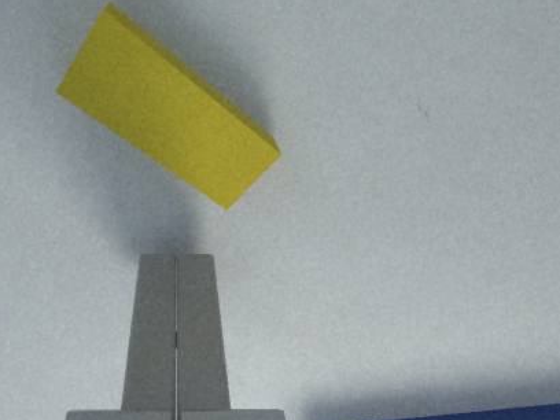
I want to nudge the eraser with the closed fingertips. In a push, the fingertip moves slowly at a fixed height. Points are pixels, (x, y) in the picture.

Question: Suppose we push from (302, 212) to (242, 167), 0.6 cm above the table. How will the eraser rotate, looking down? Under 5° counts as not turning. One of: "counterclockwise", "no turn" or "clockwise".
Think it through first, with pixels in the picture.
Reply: In the picture, it goes mostly left.
The center of mass is at (174, 116).
The push's line passes through the center of mass.
Pushing left, through the center of mass, slides it with almost no turn.
Answer: no turn
